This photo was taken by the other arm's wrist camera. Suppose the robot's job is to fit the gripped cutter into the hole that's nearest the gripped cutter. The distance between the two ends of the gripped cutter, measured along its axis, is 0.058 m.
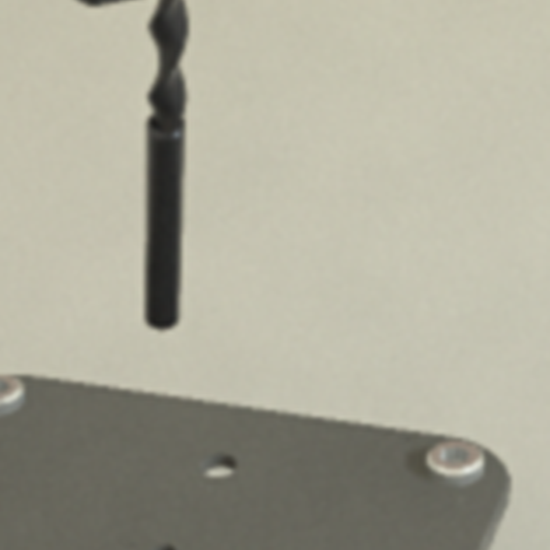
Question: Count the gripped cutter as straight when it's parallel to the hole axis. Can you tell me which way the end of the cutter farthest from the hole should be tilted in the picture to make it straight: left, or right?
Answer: Left
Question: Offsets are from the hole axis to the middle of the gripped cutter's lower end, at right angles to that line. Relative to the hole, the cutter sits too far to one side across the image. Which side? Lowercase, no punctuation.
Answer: left
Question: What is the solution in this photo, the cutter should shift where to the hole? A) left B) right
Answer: B
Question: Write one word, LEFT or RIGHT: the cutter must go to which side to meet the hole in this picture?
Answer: RIGHT
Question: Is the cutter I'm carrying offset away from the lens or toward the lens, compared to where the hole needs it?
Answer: It's offset toward the lens.
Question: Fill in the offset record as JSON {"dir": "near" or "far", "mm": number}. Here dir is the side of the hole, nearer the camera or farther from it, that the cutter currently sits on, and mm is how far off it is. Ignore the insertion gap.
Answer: {"dir": "near", "mm": 2}
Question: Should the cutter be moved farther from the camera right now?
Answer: Yes
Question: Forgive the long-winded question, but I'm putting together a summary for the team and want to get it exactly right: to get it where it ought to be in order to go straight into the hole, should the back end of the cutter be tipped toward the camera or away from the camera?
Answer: Away
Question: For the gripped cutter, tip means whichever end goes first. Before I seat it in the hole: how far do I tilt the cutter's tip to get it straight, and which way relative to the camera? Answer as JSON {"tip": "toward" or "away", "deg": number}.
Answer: {"tip": "toward", "deg": 23}
